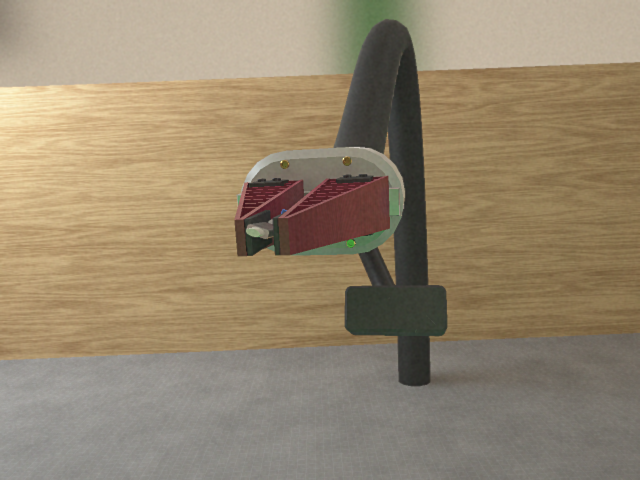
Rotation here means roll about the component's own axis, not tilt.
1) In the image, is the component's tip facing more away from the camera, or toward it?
Toward
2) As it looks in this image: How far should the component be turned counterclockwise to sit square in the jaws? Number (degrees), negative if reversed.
19
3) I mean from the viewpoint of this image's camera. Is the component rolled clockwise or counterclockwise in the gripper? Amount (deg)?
Clockwise, 19 deg
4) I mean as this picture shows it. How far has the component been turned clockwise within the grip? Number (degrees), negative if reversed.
19
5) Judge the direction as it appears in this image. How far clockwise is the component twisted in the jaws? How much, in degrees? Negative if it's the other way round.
19
